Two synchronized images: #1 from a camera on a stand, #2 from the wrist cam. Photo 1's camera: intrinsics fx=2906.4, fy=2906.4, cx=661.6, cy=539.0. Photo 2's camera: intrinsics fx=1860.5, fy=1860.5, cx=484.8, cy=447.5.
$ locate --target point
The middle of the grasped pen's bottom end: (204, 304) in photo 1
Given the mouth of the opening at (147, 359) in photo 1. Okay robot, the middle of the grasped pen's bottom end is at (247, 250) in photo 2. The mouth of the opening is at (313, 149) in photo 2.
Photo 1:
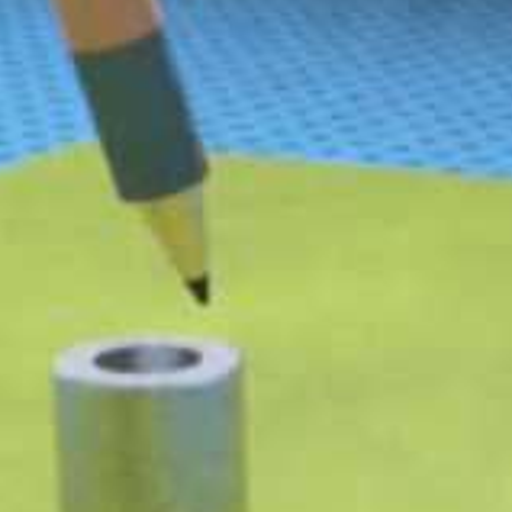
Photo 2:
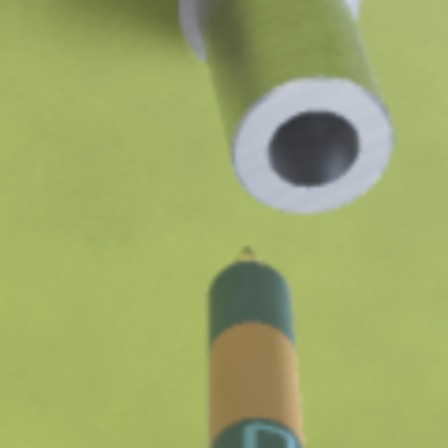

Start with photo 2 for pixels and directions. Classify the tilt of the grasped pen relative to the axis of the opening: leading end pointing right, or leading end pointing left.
right
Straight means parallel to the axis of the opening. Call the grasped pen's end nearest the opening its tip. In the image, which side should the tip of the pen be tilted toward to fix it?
Left
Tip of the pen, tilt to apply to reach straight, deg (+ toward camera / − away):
16°
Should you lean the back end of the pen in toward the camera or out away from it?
away
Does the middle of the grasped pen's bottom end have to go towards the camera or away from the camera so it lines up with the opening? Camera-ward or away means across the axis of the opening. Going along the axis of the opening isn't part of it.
towards
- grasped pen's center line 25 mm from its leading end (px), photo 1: (121, 55)
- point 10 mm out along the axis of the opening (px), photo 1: (143, 260)
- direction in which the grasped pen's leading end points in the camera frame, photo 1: [0.23, 0.87, 0.43]
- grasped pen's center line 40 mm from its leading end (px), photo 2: (255, 425)
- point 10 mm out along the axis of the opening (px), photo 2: (329, 202)
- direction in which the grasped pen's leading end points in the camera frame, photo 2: [-0.13, -0.51, 0.85]
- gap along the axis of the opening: 8.1 mm
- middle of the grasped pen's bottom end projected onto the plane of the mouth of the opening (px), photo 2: (236, 207)
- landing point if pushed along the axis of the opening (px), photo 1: (208, 386)
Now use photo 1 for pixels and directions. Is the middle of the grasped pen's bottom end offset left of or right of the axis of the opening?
right
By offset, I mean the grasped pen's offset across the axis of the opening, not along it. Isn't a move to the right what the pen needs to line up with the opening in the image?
No
